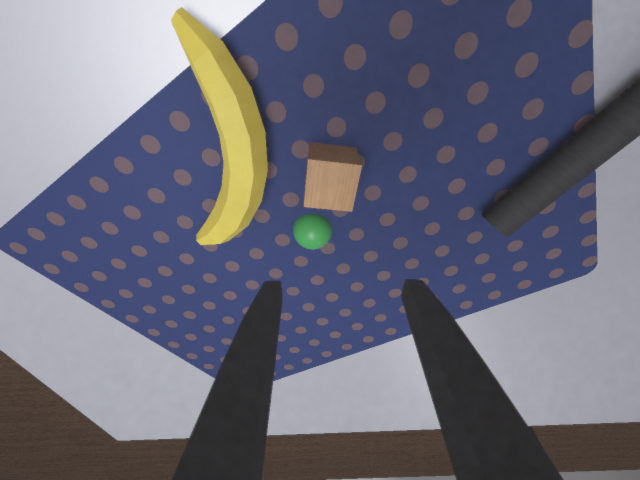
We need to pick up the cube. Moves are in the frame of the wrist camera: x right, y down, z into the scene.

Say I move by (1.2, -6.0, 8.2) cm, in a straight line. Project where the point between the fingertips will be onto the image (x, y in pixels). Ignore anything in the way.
(350, 181)

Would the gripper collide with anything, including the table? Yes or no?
Yes

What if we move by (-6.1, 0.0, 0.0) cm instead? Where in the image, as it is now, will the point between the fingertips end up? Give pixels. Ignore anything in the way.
(192, 287)

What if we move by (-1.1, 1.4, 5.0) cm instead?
(317, 296)

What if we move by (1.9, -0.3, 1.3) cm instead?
(381, 277)

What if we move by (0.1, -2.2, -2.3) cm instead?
(350, 231)

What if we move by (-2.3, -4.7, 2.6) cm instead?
(292, 184)

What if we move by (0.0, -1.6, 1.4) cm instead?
(340, 246)

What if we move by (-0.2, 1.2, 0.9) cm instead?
(336, 311)

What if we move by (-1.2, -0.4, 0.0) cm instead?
(313, 277)
